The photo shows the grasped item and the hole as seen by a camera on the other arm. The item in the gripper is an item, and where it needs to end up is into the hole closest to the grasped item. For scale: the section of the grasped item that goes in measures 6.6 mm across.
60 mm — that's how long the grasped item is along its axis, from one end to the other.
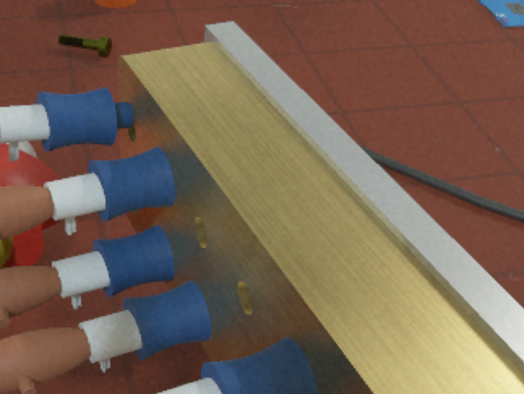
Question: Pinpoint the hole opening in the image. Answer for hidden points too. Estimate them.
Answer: (131, 129)
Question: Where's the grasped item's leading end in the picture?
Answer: (129, 114)
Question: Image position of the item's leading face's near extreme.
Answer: (133, 113)
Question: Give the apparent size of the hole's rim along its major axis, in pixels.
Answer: 27
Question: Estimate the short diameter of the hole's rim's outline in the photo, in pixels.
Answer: 7
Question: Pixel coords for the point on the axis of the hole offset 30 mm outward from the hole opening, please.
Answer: (12, 152)
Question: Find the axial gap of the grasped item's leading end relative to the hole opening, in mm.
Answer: 0.5
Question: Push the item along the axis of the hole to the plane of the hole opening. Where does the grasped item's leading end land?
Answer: (131, 114)
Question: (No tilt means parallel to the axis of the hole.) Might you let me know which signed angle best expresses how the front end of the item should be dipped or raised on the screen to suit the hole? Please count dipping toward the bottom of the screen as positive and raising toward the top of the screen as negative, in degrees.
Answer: -6°
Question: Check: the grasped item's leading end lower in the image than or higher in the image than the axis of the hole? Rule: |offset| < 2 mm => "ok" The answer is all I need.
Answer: higher
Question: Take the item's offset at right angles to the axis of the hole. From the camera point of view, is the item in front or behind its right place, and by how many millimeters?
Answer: In front, 2.8 mm
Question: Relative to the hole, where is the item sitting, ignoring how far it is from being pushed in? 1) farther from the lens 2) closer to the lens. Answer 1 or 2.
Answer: 2
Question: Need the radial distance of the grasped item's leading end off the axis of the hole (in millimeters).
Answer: 4.6
